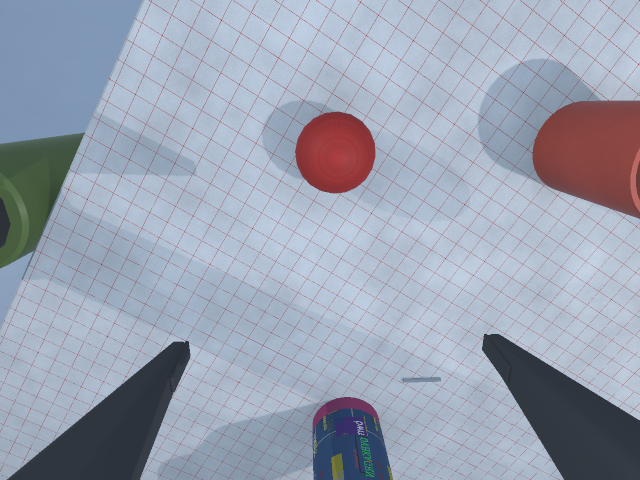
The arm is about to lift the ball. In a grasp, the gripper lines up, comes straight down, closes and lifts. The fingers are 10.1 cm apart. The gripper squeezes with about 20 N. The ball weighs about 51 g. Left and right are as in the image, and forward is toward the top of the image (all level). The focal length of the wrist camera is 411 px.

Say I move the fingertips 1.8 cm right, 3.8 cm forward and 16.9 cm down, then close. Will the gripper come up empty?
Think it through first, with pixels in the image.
Open fingertips: [274, 165] and [417, 164]
Their height above the table: 2.2 cm
Way in: clear.
The fingers overlap it by 3.2 cm from their tips.
Width at the pads: 5.2 cm
Once gripped, the pads press on it about 10° from head-on.
Weight: about 51 g
Center of mass: [335, 153], 0.9 cm horizontally from the middle of where it's gripped
The pads can hold that.
Answer: No.

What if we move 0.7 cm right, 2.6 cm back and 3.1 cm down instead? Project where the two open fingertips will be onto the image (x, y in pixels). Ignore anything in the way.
[231, 359] and [461, 353]

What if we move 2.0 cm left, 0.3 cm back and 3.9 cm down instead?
[167, 305] and [400, 301]

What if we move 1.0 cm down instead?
[197, 333] and [471, 327]

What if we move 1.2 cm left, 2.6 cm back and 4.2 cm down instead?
[193, 346] and [413, 341]

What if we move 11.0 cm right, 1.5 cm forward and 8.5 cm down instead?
[436, 230] and [621, 227]

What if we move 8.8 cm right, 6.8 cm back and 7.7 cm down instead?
[390, 371] and [561, 367]
